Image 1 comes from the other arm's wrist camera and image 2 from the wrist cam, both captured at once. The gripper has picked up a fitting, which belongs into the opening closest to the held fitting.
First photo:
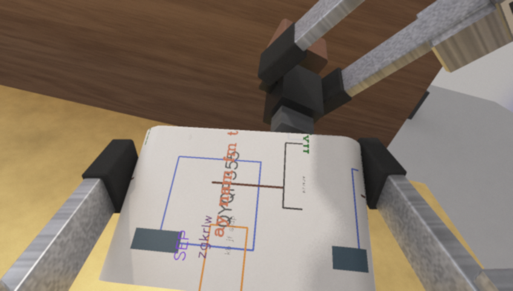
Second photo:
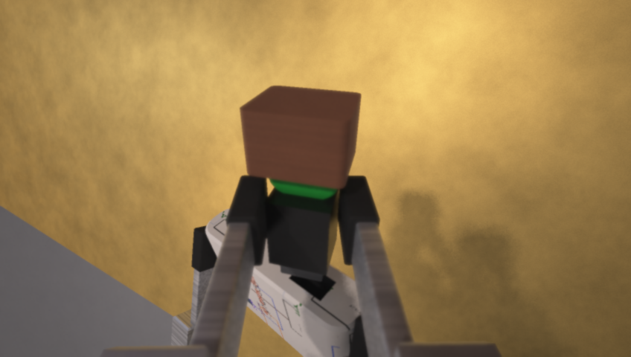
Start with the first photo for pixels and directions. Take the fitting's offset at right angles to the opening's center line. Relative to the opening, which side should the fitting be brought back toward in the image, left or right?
Right
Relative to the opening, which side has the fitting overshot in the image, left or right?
Left
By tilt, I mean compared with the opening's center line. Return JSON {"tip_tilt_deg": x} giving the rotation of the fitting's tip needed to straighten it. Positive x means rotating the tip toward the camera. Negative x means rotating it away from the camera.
{"tip_tilt_deg": -10}
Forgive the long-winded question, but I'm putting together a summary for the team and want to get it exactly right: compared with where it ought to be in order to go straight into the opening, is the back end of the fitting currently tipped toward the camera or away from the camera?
Away
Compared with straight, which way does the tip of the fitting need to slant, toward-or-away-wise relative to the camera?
Away from the camera
